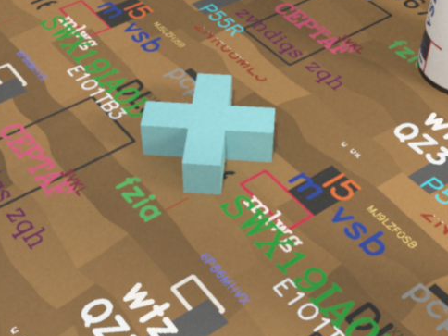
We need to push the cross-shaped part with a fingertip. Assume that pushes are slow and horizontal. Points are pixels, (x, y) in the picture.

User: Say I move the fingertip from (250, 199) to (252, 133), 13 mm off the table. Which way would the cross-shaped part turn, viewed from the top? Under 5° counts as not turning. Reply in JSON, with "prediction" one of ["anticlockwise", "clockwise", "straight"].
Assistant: {"prediction": "anticlockwise"}

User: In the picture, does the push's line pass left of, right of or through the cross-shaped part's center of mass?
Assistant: Right of it

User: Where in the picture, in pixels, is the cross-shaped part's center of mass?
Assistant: (208, 131)
